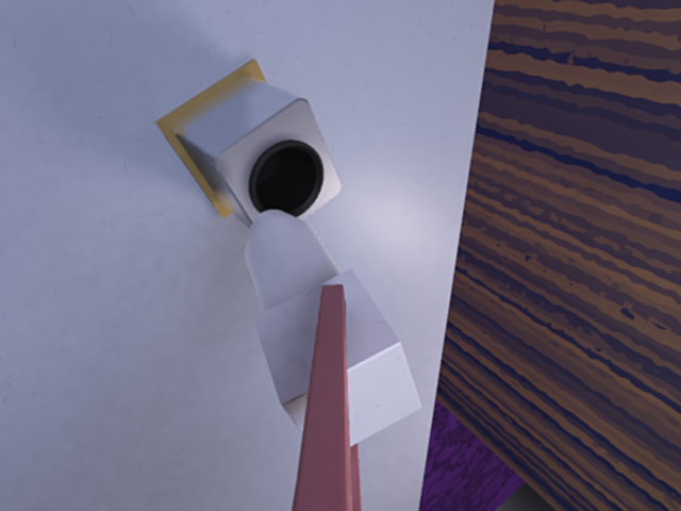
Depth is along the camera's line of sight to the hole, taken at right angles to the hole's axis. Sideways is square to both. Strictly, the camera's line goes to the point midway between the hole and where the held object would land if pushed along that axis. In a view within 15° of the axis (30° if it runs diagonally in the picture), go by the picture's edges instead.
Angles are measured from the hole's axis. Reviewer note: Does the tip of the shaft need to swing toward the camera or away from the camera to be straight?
The tip needs to swing 9° toward the camera.
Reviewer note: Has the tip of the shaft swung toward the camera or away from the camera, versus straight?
The tip has swung 9° away from the camera.
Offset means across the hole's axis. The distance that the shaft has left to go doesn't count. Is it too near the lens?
Yes
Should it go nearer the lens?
No
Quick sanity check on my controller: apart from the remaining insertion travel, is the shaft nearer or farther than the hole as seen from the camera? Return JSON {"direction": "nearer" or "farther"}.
{"direction": "nearer"}
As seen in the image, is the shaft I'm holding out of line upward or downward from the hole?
downward
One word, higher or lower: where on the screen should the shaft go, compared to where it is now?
higher
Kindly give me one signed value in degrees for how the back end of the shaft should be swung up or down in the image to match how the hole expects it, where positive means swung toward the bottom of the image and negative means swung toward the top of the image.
-12°
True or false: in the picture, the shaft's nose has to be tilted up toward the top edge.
False
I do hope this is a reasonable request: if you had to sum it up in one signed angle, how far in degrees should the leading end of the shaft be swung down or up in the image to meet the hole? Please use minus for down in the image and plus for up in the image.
-12°
